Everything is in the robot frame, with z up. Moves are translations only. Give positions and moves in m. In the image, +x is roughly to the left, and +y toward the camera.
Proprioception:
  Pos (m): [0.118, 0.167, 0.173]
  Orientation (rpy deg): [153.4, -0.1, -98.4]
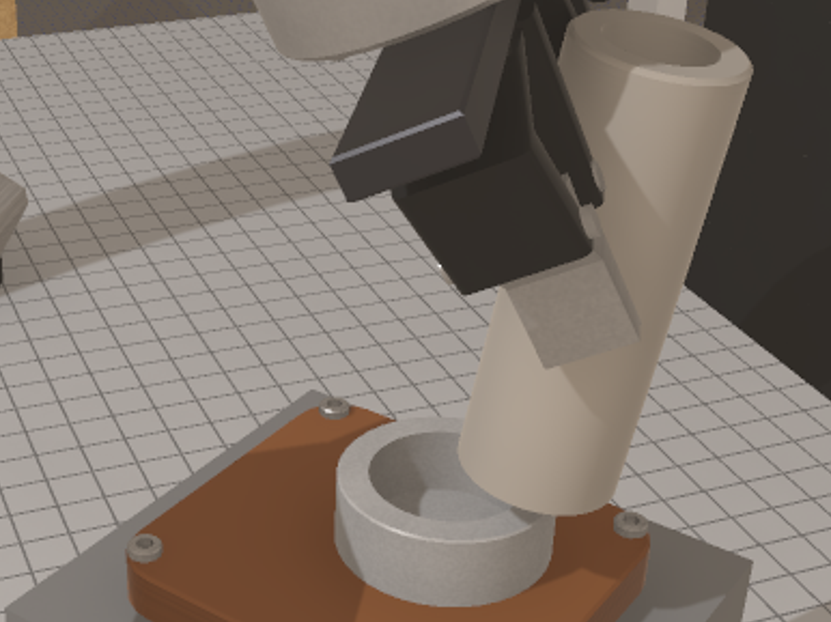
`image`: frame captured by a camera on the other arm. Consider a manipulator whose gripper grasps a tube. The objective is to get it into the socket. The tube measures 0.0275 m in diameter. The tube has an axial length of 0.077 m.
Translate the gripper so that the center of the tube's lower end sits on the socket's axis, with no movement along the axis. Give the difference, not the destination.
[0.014, -0.008, 0.000]
